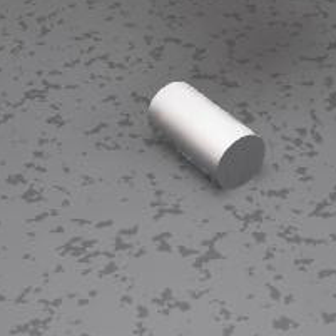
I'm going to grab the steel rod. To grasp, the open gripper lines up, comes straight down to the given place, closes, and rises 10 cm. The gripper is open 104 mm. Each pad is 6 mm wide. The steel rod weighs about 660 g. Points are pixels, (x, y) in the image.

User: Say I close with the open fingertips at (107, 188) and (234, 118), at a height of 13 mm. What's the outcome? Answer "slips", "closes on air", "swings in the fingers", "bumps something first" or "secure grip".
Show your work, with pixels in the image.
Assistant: Way in: clear.
The fingers overlap it by 25 mm from their tips.
Width at the pads: 37 mm
Once gripped, the pads press on it head-on.
Weight: about 660 g
Center of mass: (205, 133), 6 mm horizontally from the middle of where it's gripped
The pads can hold that.
Answer: secure grip
